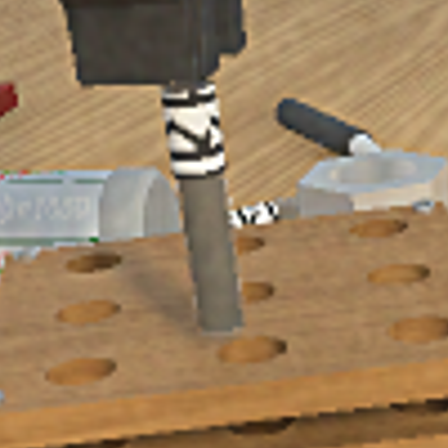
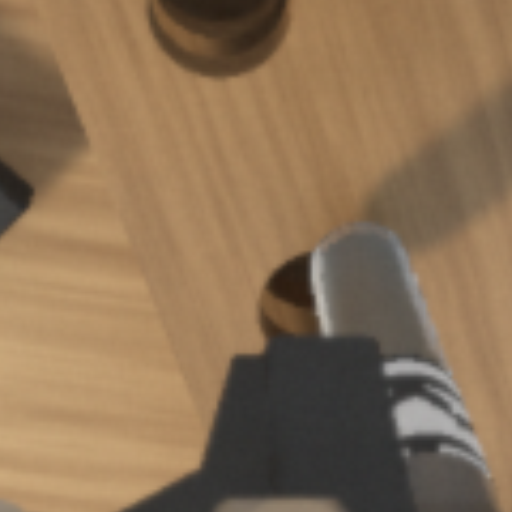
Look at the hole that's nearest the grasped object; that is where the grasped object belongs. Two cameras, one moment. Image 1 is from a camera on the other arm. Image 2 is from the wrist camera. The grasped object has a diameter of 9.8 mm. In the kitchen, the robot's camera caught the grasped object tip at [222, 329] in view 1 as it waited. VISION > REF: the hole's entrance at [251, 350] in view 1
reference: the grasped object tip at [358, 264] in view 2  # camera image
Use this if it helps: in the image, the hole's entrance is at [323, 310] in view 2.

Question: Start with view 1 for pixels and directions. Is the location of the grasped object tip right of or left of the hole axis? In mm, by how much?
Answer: 5.2 mm left
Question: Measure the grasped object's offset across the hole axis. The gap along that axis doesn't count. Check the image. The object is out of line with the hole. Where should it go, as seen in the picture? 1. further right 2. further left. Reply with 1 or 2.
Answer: 1
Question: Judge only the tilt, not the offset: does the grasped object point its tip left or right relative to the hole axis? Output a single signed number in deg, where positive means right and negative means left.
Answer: +1
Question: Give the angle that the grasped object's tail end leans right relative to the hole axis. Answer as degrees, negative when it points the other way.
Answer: -1
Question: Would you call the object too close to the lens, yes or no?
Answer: No
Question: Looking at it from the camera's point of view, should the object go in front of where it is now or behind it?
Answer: front
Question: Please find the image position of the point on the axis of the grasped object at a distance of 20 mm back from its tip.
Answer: [207, 229]
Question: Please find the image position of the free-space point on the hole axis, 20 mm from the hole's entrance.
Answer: [239, 250]
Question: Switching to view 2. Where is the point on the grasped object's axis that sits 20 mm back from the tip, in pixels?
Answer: [383, 351]
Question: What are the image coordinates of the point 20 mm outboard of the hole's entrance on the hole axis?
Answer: [340, 403]
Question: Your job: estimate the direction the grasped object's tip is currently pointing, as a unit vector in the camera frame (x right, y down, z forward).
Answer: [-0.02, -0.43, 0.90]
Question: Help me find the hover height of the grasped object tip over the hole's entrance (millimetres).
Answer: 3.1
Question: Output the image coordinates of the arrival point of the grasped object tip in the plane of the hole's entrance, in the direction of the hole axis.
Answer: [355, 252]
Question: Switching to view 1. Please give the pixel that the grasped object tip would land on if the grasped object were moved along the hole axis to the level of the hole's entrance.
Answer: [224, 344]
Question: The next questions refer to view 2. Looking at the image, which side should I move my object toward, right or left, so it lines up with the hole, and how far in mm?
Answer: Left, 4.5 mm
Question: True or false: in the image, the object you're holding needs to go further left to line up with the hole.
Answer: True
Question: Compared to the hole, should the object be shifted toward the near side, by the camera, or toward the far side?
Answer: Toward the far side, 5.7 mm.
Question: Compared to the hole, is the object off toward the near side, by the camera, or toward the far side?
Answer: Toward the near side, 5.7 mm.
